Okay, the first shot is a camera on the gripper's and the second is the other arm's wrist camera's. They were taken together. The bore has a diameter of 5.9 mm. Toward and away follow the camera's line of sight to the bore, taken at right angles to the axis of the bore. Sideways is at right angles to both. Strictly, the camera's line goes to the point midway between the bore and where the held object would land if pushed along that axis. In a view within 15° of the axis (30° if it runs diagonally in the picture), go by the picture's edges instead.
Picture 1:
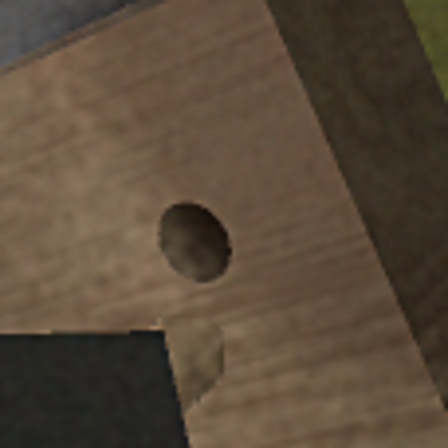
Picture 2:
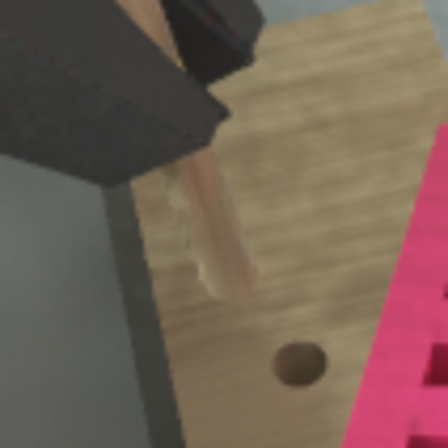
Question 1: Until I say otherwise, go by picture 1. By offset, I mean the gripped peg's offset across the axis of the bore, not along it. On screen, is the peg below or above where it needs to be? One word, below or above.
below
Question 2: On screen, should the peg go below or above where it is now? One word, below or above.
above
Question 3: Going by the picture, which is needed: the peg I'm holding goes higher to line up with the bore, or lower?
higher
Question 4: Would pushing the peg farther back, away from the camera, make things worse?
No
